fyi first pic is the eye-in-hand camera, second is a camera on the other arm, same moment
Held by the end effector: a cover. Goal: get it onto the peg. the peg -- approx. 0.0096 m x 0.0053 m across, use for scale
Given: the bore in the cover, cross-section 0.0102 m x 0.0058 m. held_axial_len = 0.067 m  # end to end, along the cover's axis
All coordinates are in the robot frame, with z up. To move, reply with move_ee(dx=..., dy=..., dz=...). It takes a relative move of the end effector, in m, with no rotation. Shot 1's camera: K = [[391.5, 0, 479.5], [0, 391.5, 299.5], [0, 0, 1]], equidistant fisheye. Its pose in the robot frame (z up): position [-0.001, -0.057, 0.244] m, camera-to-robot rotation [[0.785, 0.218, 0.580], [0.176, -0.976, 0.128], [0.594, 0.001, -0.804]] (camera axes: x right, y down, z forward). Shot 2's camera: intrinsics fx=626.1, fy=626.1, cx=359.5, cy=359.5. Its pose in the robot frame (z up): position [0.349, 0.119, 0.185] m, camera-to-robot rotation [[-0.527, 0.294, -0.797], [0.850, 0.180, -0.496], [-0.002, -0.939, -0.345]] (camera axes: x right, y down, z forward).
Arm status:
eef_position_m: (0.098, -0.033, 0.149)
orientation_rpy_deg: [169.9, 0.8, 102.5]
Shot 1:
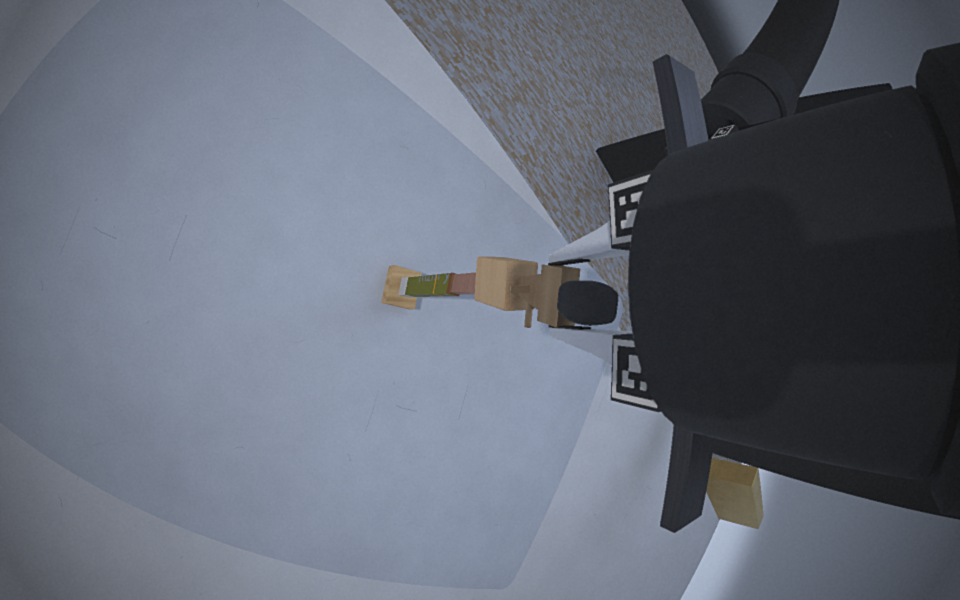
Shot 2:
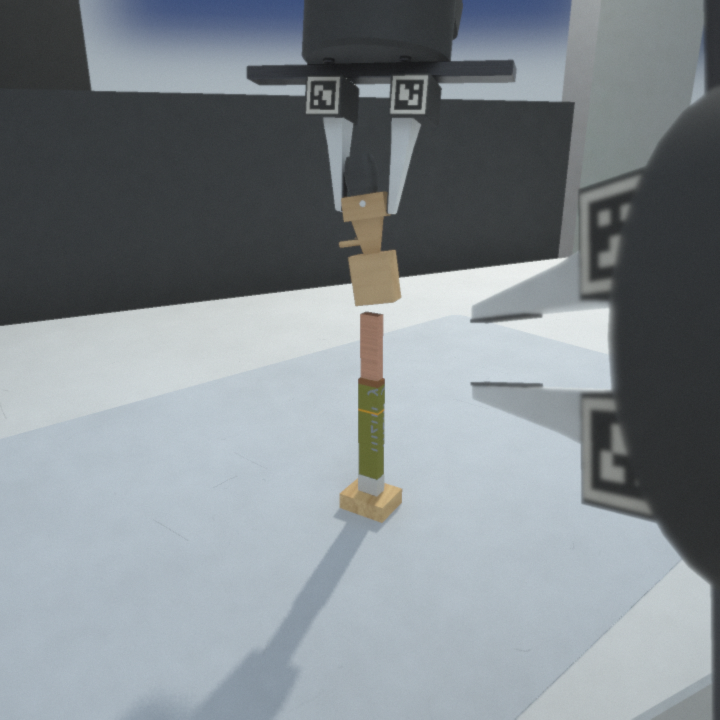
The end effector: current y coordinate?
-0.033
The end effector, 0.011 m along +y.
move_ee(dx=0.000, dy=0.011, dz=0.000)
